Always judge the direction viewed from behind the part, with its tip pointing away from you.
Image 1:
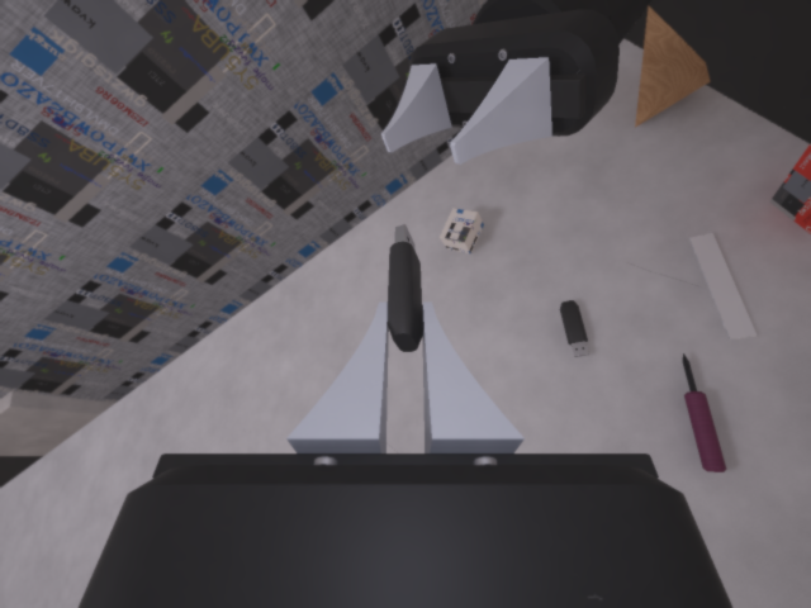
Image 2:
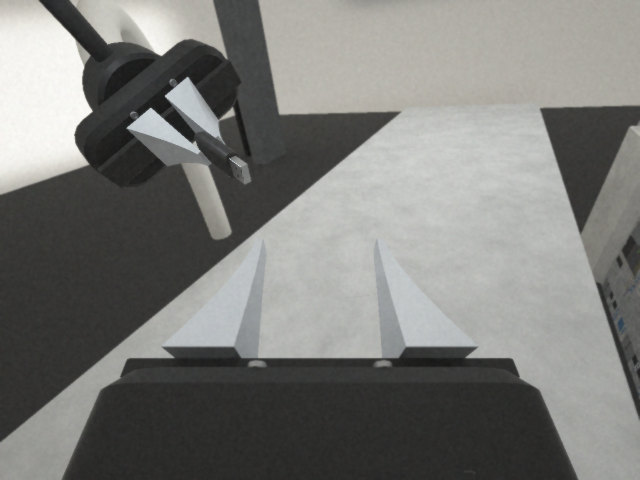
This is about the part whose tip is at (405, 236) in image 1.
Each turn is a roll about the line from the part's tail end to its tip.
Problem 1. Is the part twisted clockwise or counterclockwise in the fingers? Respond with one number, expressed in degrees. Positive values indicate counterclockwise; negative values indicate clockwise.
20
